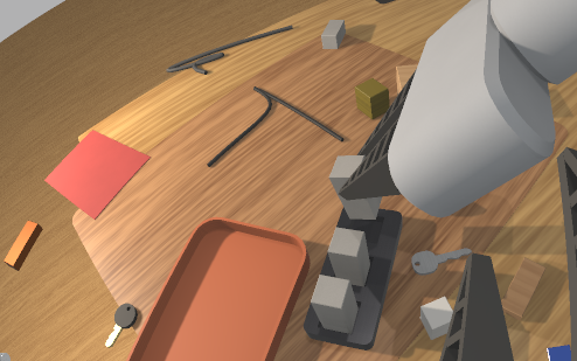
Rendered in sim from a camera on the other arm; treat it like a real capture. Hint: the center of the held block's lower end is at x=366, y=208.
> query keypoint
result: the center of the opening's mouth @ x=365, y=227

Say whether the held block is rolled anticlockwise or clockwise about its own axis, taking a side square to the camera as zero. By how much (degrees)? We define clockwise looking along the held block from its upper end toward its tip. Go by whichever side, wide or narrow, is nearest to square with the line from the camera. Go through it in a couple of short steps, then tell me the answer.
Across its tip, its midline runs from x=354, y=208 to x=378, y=209
Square to the camera, that would run from x=354, y=214 to x=378, y=203
So it's rolled about 33° clockwise
=> clockwise, 33°
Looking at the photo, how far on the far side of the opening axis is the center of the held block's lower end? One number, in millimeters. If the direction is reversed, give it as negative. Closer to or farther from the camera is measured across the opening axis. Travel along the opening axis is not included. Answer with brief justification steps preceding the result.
Tip at x=366, y=208, opening at x=365, y=227
Gap along the axis ≈ 24.7 mm
Pushed straight in, it lands at x=369, y=228
Its miss has a component of 1.1 px nearer to the camera
Scale that way ≈ 1.07 px/mm
Offset = 1.1 / 1.07 = 1.0 mm
=> -1.0
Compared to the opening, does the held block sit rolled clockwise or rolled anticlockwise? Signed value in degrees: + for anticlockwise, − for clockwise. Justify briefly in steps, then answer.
Across its tip, its midline runs from x=354, y=208 to x=378, y=209
Matched to the opening, that would run from x=354, y=208 to x=378, y=209
So it's rolled about 0°
=> 0
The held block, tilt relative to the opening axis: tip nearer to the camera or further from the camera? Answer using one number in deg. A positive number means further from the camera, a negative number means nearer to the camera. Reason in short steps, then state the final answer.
Tip at x=366, y=208
30 mm back along its center line: x=353, y=180
If it were straight, that would be at x=361, y=181
The difference has a component of 2.6 px further from the camera
At about 1.13 px/mm, that's 2.6 / 1.13 = 2.3 mm
Its upper end leans asin(2.3 / 30) = 4° that way, so its tip points nearer to the camera
=> -4
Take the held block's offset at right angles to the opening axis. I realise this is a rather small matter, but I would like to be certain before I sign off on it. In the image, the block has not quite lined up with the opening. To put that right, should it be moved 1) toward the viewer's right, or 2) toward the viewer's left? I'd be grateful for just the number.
2
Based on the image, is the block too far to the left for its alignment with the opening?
No
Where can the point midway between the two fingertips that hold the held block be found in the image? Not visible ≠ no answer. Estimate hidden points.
x=349, y=181
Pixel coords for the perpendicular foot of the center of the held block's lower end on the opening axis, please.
x=361, y=208
